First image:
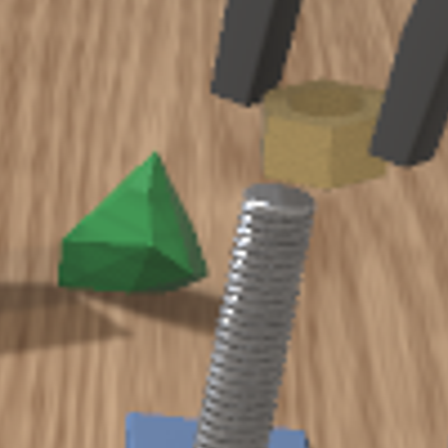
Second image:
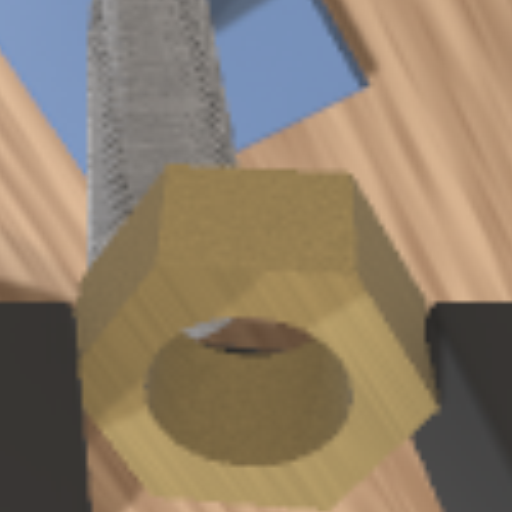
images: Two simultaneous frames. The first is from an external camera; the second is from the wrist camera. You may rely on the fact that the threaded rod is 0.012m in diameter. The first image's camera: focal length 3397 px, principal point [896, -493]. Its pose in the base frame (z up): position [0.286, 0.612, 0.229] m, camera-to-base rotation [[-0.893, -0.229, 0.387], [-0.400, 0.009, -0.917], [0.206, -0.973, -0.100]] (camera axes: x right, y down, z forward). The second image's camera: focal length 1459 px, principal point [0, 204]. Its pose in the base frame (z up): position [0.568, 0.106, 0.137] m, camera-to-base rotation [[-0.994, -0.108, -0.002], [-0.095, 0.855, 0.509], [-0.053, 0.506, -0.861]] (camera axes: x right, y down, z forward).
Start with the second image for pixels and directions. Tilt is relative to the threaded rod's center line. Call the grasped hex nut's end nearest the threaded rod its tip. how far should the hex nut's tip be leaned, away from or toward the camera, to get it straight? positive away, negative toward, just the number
+5.3°
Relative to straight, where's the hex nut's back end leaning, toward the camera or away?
It's leaning away from the camera.
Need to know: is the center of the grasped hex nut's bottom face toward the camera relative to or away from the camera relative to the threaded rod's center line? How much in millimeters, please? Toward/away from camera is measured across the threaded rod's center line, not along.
toward, 2.5 mm
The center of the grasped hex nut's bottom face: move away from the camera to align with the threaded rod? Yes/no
yes
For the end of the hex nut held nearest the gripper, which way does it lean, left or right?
left
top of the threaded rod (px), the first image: [280, 195]
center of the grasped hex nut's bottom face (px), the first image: [323, 164]
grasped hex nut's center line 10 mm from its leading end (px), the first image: [326, 104]
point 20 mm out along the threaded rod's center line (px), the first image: [304, 74]
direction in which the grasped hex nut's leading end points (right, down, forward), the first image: [-0.07, 0.98, 0.17]
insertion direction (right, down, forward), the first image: [-0.21, 0.97, 0.10]
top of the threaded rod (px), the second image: [171, 279]
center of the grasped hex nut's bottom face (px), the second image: [250, 286]
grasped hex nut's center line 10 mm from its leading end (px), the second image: [247, 392]
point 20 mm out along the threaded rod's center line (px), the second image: [188, 467]
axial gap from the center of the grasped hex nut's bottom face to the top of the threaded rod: 5.8 mm
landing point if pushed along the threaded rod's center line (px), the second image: [242, 239]
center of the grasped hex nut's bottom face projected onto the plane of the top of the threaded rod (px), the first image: [316, 199]
